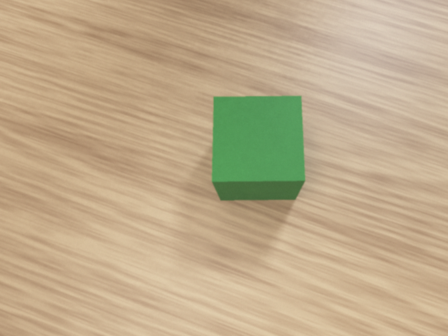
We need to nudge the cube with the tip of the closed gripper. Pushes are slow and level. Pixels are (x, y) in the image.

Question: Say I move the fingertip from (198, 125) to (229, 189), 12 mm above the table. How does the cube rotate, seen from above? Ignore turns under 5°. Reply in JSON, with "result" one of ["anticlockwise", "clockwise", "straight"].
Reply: {"result": "anticlockwise"}
